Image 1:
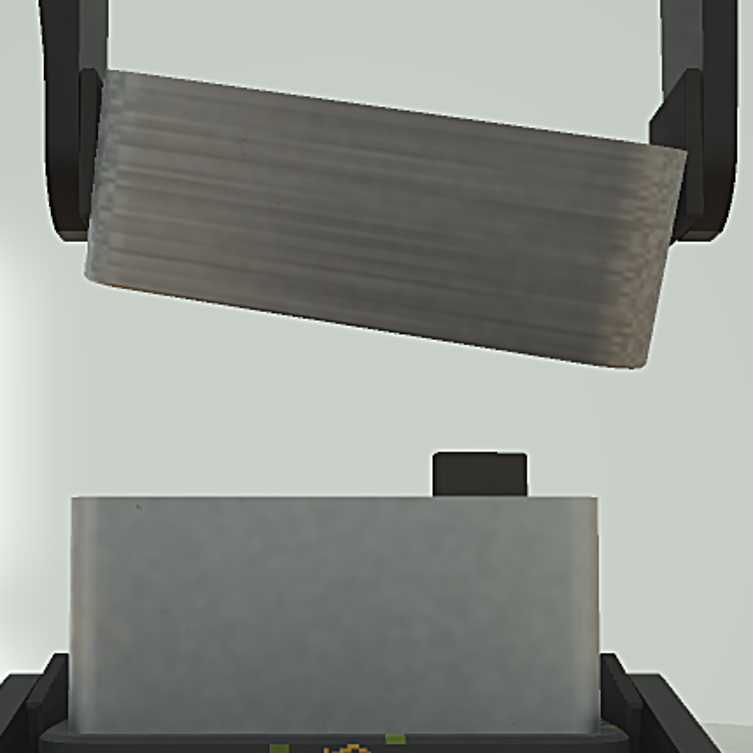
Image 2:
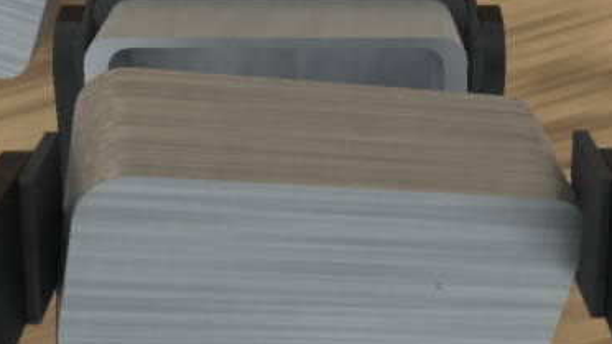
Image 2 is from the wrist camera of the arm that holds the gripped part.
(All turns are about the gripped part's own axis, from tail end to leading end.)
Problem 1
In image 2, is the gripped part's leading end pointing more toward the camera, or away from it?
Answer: away
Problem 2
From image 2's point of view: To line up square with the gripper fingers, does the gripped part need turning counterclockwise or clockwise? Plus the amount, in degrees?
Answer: counterclockwise, 10.6 degrees
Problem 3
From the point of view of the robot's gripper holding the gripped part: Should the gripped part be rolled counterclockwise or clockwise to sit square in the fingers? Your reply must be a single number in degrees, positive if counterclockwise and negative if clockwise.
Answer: 10.6
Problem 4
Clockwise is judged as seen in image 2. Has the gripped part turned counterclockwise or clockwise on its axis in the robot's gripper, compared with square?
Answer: clockwise
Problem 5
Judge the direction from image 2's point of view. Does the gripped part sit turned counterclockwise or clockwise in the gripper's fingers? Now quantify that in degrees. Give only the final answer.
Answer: clockwise, 10.6 degrees
